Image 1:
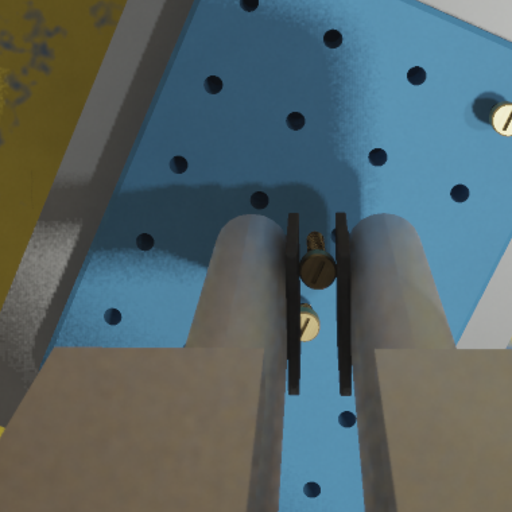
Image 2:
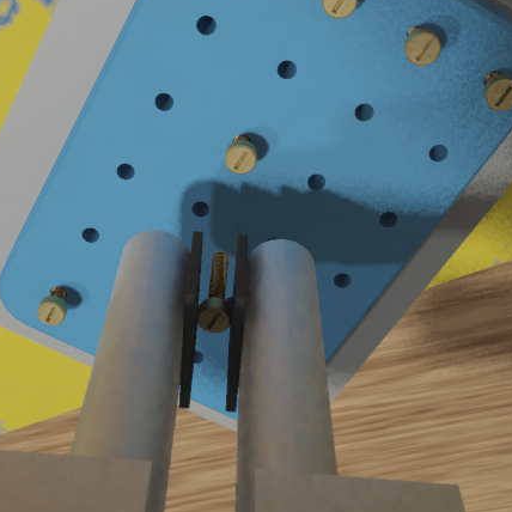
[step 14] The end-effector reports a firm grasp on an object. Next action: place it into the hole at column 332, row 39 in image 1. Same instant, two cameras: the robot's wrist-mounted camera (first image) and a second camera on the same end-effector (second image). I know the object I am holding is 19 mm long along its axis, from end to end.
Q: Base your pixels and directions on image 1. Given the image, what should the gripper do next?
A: Move the object 2.7 mm right and 33.0 mm up in the image. Then slide it straight in.
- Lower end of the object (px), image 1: [315, 239]
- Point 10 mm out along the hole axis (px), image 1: [334, 44]
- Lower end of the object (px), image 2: [220, 257]
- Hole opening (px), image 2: [196, 357]
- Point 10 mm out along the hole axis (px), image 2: [192, 387]
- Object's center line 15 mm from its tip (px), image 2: [215, 306]
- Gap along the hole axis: 12.0 mm
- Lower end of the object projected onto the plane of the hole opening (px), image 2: [223, 225]
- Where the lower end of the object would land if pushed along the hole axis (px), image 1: [314, 219]
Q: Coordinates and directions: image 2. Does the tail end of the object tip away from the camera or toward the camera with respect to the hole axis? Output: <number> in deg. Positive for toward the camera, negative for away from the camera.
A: -2
